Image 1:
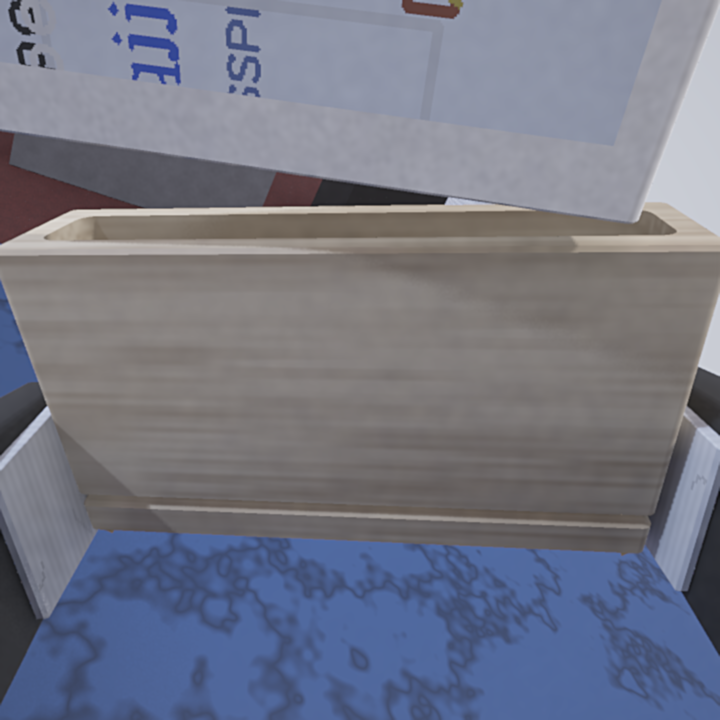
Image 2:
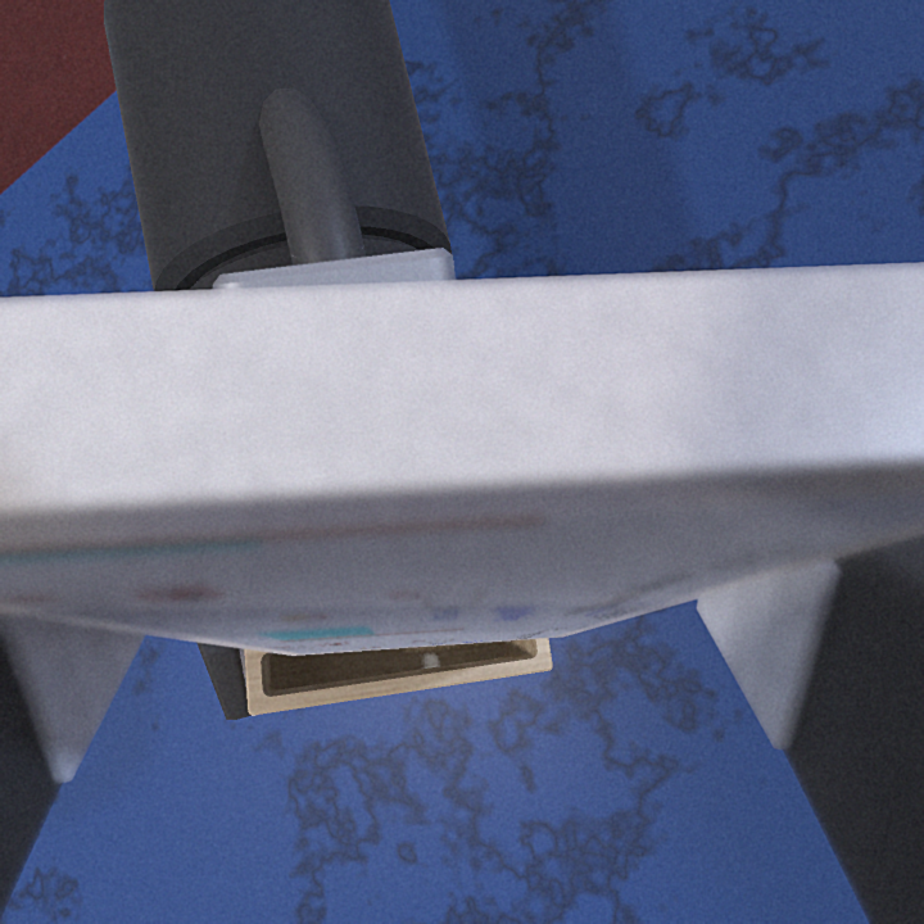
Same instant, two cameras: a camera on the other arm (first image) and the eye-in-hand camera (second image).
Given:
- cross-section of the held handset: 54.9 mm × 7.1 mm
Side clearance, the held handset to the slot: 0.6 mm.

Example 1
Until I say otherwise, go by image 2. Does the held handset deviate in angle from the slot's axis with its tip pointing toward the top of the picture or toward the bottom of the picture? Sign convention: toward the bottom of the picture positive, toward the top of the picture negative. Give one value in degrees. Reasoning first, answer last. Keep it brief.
Tip at [428, 627]
50 mm back along its center line: [427, 603]
If it were straight, that would be at [484, 615]
The difference has a component of 12.0 px toward the top of the picture
At about 7.79 px/mm, that's 12.0 / 7.79 = 1.5 mm
Its back end leans asin(1.5 / 50) = 2° that way, so its tip points toward the bottom of the picture
So: +2
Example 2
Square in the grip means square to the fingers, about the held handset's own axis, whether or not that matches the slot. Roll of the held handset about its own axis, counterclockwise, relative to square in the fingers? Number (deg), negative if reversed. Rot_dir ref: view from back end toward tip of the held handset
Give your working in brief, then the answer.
Across its tip, its midline runs from [287, 637] to [565, 618]
Square in the fingers, that would run from [287, 632] to [566, 622]
So it's rolled about 2° counterclockwise
So: +2
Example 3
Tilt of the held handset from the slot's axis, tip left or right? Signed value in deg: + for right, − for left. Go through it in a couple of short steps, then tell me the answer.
Tip at [428, 627]
50 mm back along its center line: [427, 603]
If it were straight, that would be at [484, 615]
The difference has a component of 55.4 px left
At about 7.51 px/mm, that's 55.4 / 7.51 = 7.4 mm
Its back end leans asin(7.4 / 50) = 9° that way, so its tip points right
So: +9
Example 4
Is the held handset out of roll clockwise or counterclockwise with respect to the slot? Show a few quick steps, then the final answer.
Across its tip, its midline runs from [287, 637] to [565, 618]
Matched to the slot, that would run from [288, 646] to [564, 608]
So it's rolled about 4° clockwise
So: clockwise
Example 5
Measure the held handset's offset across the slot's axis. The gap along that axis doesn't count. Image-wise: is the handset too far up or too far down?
Too far up
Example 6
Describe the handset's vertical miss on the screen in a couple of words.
Too far up
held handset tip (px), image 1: [279, 160]
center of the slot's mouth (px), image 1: [346, 224]
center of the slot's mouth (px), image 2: [404, 655]
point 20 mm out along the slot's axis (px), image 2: [417, 656]
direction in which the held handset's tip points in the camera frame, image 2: [-0.04, 0.28, 0.96]
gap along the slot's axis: 6.6 mm
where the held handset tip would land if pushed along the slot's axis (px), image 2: [423, 628]
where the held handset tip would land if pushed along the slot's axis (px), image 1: [287, 240]
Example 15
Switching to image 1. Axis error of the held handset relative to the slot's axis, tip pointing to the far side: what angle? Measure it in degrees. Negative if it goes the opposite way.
+4
